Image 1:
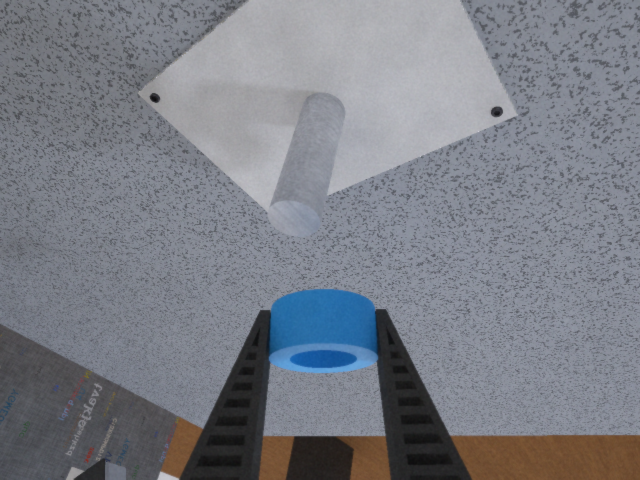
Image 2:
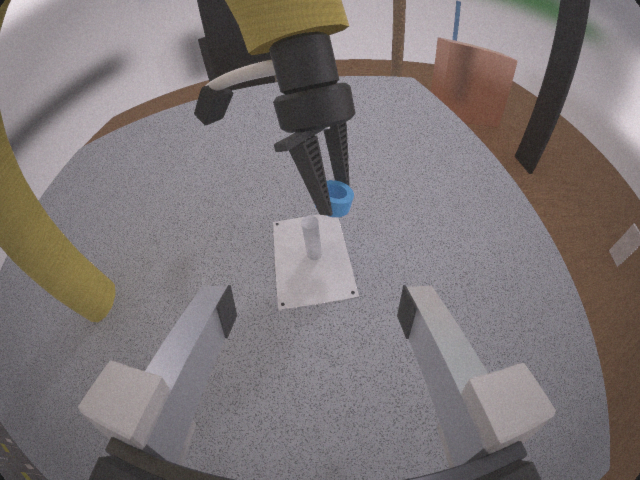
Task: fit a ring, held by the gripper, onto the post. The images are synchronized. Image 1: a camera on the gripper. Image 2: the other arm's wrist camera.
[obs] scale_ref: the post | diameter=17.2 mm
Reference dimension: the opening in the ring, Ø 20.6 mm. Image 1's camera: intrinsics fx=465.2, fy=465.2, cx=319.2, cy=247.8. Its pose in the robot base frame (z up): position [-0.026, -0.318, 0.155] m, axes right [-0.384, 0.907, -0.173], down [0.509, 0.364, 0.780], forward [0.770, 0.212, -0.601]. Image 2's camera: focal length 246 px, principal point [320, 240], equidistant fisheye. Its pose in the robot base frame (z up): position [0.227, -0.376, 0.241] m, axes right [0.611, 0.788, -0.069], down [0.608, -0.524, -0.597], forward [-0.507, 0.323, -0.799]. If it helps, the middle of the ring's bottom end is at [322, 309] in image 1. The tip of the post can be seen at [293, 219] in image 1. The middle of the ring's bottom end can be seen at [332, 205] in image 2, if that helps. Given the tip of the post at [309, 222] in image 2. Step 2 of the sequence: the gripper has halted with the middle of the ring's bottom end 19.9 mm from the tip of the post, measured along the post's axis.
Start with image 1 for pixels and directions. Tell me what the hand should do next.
Swing the ring's back end 11° left and 8° towards the camera, pivoting on its leading end. Move the ring 16 mm left and 17 mm towards the camera. Then slide it straight on.
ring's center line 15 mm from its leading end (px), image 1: [323, 355]
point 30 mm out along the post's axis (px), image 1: [271, 298]
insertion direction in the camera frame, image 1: [0.17, -0.78, 0.60]
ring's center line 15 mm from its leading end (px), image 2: [335, 192]
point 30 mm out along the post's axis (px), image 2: [306, 200]
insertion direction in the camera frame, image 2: [0.07, 0.60, 0.80]
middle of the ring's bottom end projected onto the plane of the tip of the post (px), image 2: [332, 219]
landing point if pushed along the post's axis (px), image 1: [332, 260]
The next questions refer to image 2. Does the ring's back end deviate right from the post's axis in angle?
yes
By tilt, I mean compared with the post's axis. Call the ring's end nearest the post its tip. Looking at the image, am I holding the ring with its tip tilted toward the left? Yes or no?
Yes
